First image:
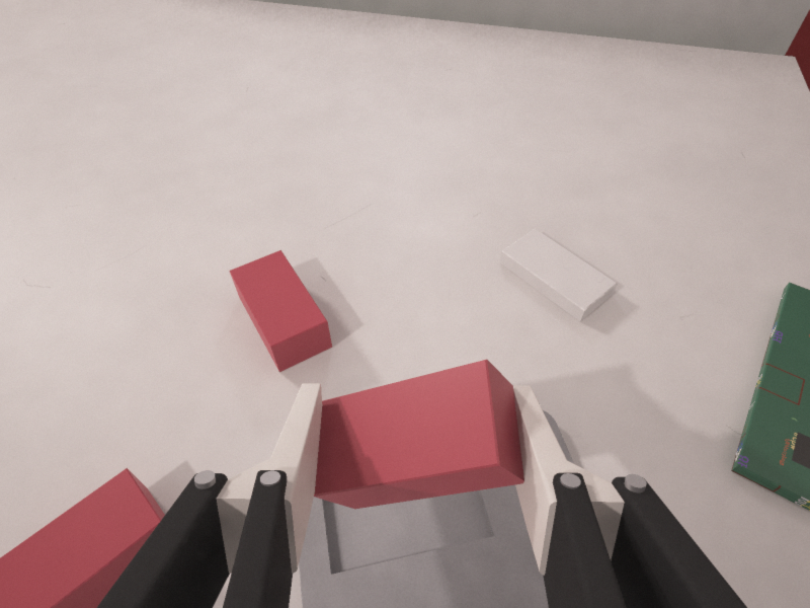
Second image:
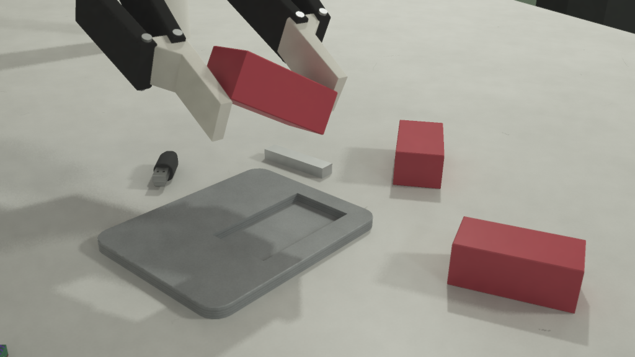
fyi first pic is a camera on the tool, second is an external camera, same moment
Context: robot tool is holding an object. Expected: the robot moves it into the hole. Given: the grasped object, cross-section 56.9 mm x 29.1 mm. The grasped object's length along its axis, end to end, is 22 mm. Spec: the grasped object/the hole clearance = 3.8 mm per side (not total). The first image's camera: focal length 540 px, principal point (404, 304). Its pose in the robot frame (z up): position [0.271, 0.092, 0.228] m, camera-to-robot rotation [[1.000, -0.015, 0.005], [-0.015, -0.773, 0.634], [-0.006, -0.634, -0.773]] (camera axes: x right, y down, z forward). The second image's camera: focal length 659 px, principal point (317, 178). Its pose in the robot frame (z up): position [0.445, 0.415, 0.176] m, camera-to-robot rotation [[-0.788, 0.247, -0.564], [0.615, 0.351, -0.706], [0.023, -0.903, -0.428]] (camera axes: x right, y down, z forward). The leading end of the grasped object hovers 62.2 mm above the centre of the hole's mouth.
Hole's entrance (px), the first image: (404, 507)
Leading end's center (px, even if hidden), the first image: (433, 449)
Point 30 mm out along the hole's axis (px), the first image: (403, 479)
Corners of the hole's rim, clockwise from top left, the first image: (319, 480), (468, 449), (494, 536), (330, 574)
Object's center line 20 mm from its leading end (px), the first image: (401, 431)
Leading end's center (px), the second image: (262, 113)
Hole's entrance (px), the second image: (282, 223)
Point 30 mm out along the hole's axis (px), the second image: (282, 171)
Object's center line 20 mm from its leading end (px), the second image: (275, 74)
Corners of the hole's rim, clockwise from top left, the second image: (212, 234), (297, 192), (347, 213), (263, 261)
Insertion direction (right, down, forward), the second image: [-0.02, 0.90, 0.43]
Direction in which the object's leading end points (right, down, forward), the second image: [-0.32, 0.95, 0.02]
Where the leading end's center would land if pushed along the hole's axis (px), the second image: (263, 226)
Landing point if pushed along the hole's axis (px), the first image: (427, 515)
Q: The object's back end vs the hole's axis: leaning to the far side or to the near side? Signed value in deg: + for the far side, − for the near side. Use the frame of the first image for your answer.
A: -10
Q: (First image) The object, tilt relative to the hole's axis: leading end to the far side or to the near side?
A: Far side
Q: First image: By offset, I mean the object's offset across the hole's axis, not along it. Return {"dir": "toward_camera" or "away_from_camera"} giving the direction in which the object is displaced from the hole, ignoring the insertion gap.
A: {"dir": "toward_camera"}
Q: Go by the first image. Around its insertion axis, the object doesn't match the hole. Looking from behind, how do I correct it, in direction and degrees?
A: Counter-clockwise by 13°
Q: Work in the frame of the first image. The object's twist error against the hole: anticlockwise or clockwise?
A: The twist error is clockwise.
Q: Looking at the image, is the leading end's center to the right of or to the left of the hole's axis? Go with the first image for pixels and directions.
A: Right
